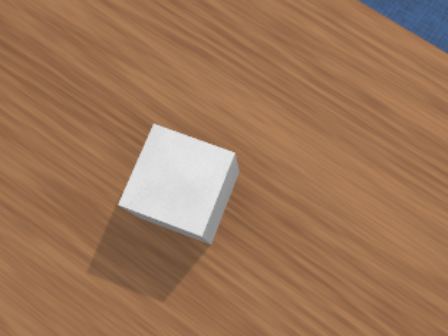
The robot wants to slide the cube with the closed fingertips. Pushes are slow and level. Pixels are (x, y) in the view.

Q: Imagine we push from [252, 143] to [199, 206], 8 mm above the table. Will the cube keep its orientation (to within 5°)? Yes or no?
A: No
